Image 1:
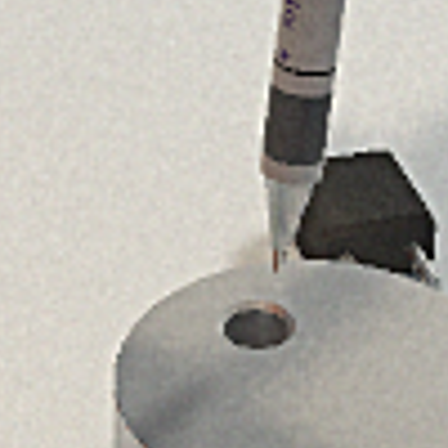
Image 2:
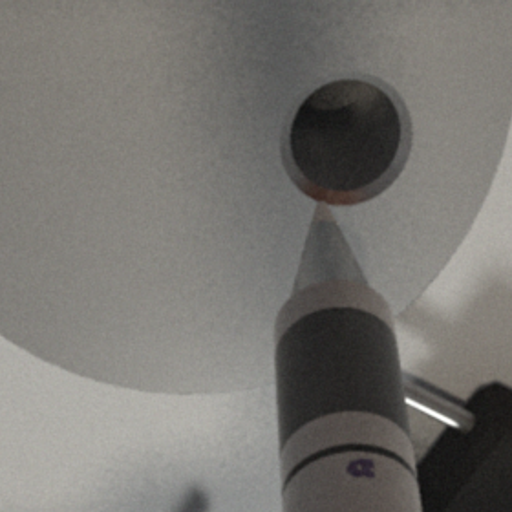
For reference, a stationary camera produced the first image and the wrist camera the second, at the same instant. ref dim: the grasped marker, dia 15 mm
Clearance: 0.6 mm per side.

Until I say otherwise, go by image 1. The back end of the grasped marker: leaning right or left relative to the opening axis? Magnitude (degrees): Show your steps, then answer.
Leading end at (277, 271)
50 mm back along its center line: (302, 80)
If it were straight, that would be at (278, 91)
The difference has a component of 23.7 px right
At about 4.31 px/mm, that's 23.7 / 4.31 = 5.5 mm
Its back end leans asin(5.5 / 50) = 6° that way, so its leading end points left
Answer: 6 degrees right
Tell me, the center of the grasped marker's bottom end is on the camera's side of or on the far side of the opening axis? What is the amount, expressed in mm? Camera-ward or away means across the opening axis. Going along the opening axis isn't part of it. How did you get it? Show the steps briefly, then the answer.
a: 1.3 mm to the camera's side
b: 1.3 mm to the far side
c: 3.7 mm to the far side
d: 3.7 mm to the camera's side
Image 1: leading end at (277, 271), opening at (256, 324)
Image 2: leading end at (321, 206), opening at (346, 141)
Let g be the gap along the axis, d the offset away from image 1's camera, and s the offset to the right in image 1
s ≈ 4.9 mm
In image 1 it looks 12.4 mm out along the axis: 0.8 g + 0.59 d = 12.4
In image 2 it looks 7.2 mm out along the axis: 0.37 g + 0.82 d + 0.44 s = 7.2
Solving: g = 16.4 mm, d = -1.3 mm
Answer: a
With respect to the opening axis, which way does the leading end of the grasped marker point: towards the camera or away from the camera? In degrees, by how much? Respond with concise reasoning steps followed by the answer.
If it were straight, the grasped marker would be seen about 55° from end-on
It's seen about 62° from end-on
Its back end leans 62 - 55 = 7° away from the camera, so its leading end points towards the camera
Answer: 7 degrees towards
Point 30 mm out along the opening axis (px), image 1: (257, 220)
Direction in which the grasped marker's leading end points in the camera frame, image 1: [-0.10, 0.96, 0.27]
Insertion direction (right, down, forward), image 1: [0.02, 0.92, 0.38]
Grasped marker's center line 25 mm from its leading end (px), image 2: (332, 323)
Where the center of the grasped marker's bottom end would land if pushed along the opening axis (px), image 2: (314, 158)
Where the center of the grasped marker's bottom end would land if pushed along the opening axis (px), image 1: (276, 328)
